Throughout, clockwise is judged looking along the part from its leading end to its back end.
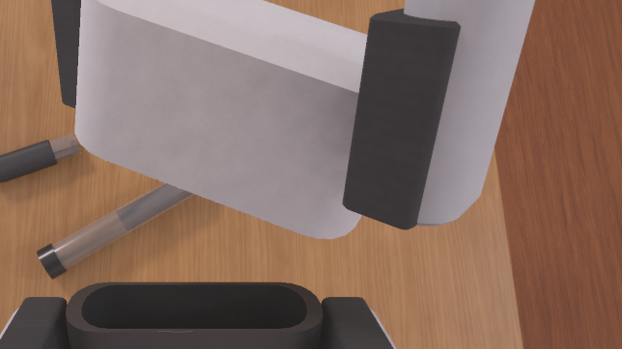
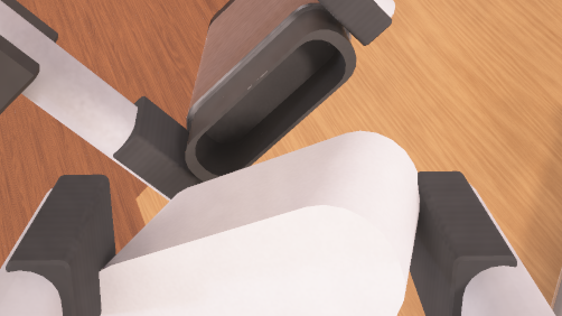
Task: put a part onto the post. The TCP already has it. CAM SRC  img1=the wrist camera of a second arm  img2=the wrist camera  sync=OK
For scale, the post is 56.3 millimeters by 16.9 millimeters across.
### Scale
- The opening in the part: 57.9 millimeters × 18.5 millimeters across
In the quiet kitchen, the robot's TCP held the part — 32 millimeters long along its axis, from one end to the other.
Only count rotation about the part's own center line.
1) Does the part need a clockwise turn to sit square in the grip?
no

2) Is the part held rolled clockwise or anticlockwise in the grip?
clockwise
